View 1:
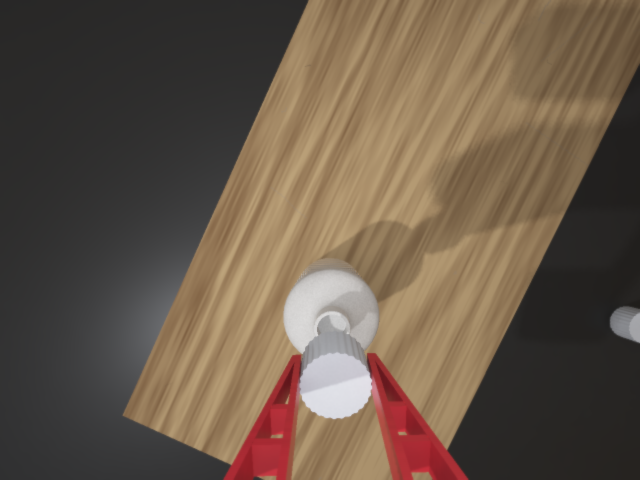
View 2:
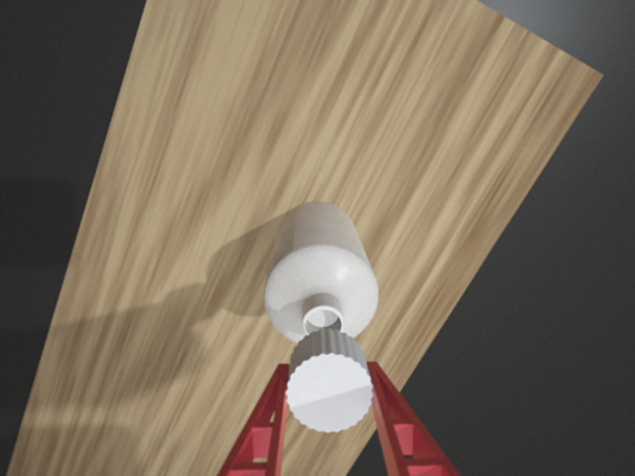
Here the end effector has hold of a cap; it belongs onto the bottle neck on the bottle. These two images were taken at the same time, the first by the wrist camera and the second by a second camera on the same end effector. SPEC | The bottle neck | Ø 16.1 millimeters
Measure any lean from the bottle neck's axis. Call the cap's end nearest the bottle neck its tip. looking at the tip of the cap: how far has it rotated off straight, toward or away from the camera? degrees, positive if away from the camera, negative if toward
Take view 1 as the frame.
-8.1°
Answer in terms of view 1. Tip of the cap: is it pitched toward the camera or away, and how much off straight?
Toward, 8.1°
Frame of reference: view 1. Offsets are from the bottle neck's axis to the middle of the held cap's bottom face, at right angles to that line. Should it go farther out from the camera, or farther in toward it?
Farther in toward the camera, 3 mm.
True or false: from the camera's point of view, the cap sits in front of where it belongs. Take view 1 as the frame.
False
